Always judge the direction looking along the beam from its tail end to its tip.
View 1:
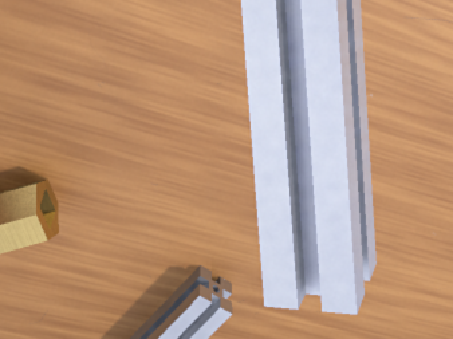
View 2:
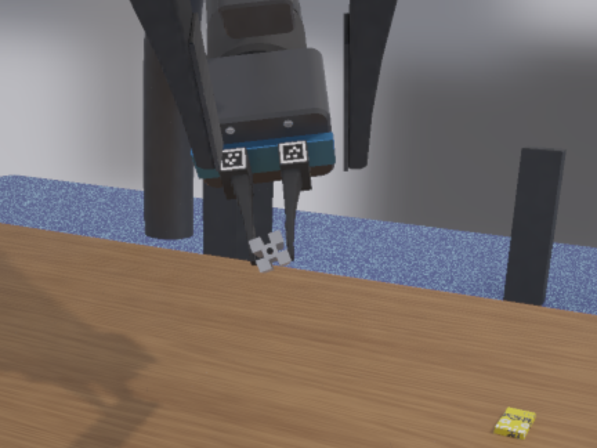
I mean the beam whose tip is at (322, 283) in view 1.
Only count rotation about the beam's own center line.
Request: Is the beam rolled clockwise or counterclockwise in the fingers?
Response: clockwise

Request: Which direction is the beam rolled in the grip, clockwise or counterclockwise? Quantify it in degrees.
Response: clockwise, 14°
